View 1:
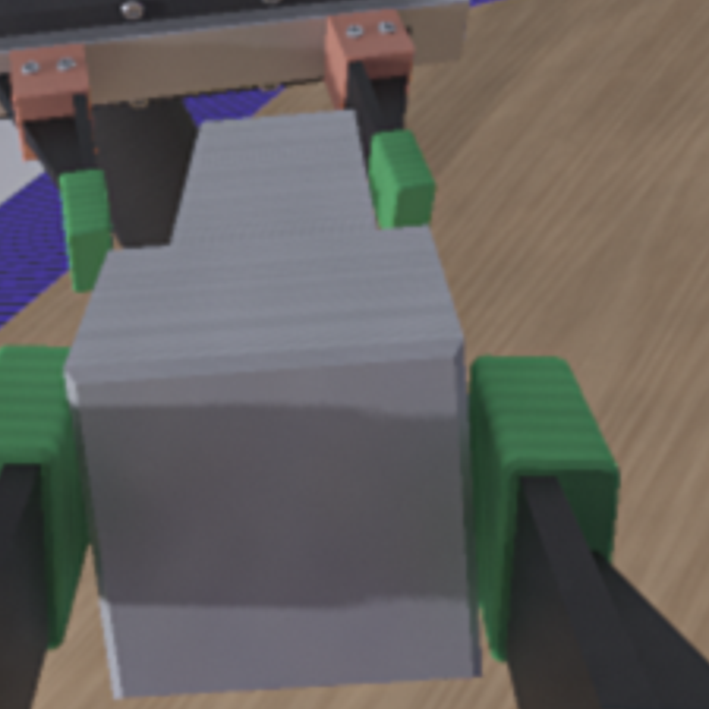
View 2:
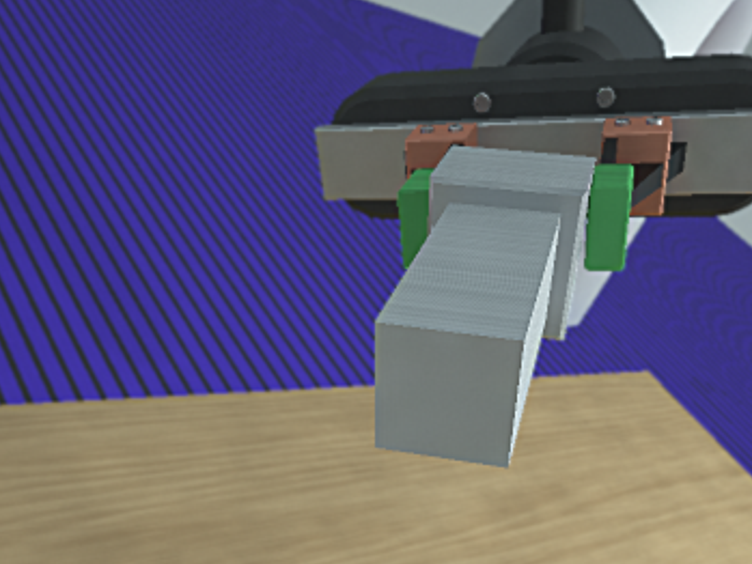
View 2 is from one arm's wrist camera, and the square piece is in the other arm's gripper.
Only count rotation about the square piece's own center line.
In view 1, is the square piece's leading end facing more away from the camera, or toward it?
away

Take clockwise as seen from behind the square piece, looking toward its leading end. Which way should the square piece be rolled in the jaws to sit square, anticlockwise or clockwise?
clockwise

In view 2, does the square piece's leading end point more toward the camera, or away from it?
toward
